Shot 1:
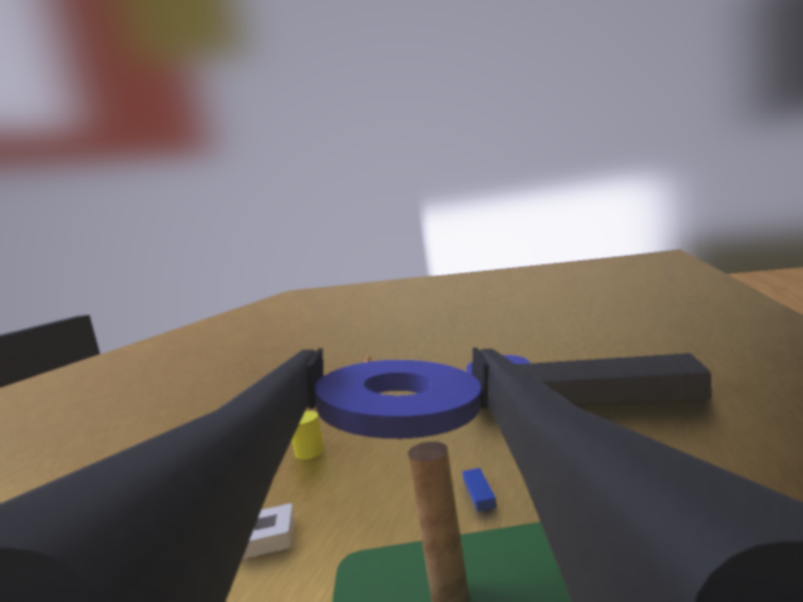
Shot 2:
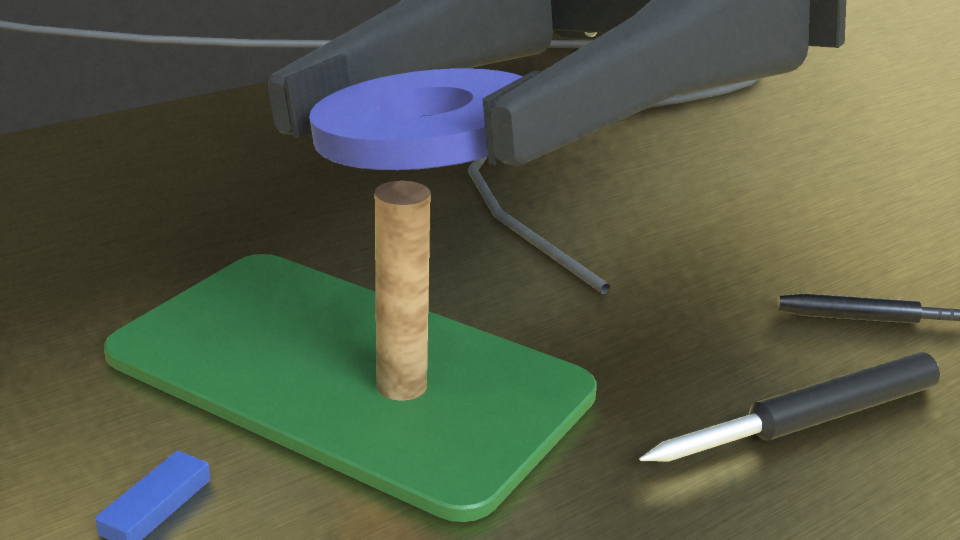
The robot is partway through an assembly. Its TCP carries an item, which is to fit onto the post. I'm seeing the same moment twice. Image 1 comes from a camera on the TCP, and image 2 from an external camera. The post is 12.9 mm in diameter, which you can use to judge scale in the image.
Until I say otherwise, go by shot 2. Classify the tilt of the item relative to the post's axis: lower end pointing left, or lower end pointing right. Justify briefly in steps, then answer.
Lower end at [428, 129]
10 mm back along its center line: [423, 85]
If it were straight, that would be at [428, 86]
The difference has a component of 5.8 px left
At about 4.61 px/mm, that's 5.8 / 4.61 = 1.3 mm
Its back end leans asin(1.3 / 10) = 7° that way, so its lower end points right
Answer: Right
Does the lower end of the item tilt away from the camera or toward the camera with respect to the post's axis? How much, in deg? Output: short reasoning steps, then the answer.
If it were straight, the item would be seen about 67° from end-on
It's seen about 72° from end-on
Its back end leans 72 - 67 = 5° away from the camera, so its lower end points toward the camera
Answer: 5° toward
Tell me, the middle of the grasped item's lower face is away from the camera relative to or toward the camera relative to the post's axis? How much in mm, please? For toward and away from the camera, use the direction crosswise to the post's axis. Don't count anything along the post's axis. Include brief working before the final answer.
Shot 2: lower end at [428, 129], post at [402, 192]
Shot 1: lower end at [398, 403], post at [427, 451]
Let g be the gap along the axis, d the offset away from shot 2's camera, and s the offset to the right in shot 2
s ≈ 5.6 mm
In shot 2 it looks 13.9 mm out along the axis: 0.9 g + 0.43 d - 0.01 s = 13.9
In shot 1 it looks 15.4 mm out along the axis: 0.89 g - 0.38 d - 0.27 s = 15.4
Solving: g = 17.4 mm, d = -3.9 mm
Answer: 3.9 mm toward
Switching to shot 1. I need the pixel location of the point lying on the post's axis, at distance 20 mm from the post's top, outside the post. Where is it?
[418, 391]
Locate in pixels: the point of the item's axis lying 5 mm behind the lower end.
[398, 387]
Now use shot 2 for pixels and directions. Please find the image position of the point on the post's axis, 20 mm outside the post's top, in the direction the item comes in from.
[402, 111]
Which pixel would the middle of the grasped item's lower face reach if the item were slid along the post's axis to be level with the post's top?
[427, 200]
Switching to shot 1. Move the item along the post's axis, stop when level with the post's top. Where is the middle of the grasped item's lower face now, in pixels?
[406, 454]
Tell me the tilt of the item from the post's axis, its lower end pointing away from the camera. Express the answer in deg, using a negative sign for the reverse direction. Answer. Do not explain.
0
